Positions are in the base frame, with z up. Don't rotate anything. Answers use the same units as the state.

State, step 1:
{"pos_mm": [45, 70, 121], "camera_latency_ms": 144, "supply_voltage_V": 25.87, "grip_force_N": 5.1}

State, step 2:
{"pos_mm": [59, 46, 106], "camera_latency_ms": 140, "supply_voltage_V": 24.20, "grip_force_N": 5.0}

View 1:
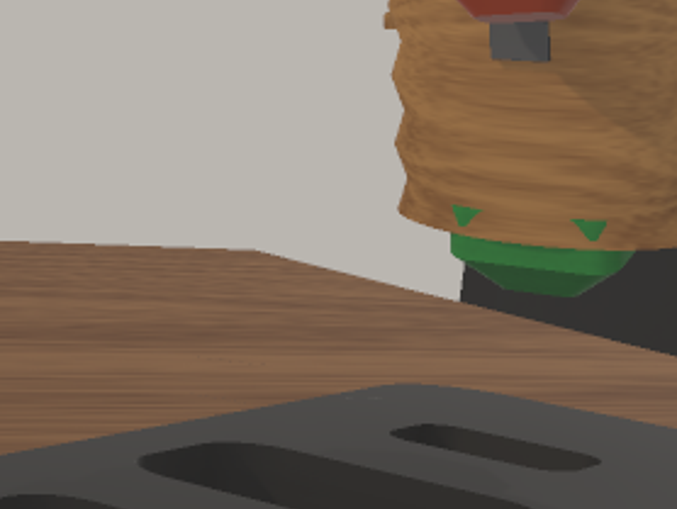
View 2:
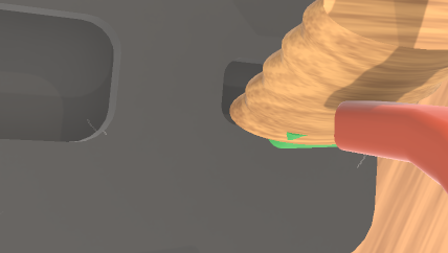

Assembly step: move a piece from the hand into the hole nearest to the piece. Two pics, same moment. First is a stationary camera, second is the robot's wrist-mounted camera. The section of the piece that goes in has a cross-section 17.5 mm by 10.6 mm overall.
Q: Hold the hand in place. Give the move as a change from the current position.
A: [0, 0, 0]

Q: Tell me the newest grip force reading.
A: 5.0 N

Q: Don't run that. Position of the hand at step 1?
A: [45, 70, 121]
